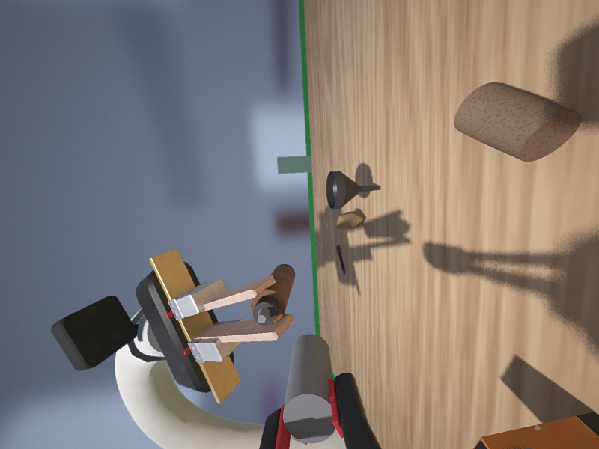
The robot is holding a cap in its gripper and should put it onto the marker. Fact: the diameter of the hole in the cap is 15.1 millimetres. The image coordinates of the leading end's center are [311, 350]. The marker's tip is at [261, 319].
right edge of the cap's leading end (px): [329, 355]
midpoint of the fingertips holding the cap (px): [310, 396]
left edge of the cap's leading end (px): [293, 346]
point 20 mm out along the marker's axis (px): [250, 341]
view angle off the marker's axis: 27.3°
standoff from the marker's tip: 1.3 mm
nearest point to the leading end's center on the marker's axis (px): [261, 320]
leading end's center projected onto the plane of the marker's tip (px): [311, 349]
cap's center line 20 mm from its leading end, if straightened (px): [311, 382]
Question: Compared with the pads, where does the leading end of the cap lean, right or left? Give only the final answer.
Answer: right
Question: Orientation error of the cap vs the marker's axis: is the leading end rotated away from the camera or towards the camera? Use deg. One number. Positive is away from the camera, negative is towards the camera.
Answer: -5.7
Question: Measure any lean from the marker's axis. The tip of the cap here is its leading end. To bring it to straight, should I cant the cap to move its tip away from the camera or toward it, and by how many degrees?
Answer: Tip away from the camera, 5.7°
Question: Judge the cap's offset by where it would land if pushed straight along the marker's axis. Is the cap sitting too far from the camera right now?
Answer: Yes
